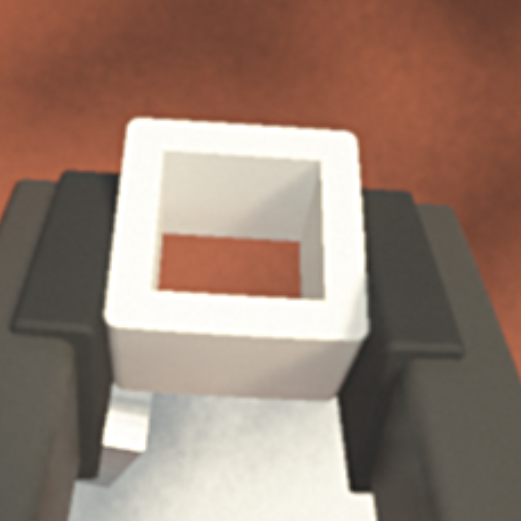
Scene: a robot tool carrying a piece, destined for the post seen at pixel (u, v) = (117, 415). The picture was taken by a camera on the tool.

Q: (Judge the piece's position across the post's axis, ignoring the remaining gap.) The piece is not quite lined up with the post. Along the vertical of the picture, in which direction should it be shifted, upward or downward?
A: Downward

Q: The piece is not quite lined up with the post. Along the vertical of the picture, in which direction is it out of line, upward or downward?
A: Upward

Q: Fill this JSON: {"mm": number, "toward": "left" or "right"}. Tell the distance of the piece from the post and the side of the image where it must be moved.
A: {"mm": 12.1, "toward": "left"}

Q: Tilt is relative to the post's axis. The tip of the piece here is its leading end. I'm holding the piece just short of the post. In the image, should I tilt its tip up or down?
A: Up

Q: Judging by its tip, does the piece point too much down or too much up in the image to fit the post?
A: down

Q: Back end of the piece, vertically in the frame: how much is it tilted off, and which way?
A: 8°, up

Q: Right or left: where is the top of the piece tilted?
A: left

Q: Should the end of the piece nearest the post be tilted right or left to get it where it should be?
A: left

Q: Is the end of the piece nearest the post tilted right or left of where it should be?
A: right

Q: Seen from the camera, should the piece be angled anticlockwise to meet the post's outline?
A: No

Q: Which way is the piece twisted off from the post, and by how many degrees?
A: Counterclockwise, 3°

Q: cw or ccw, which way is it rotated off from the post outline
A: ccw
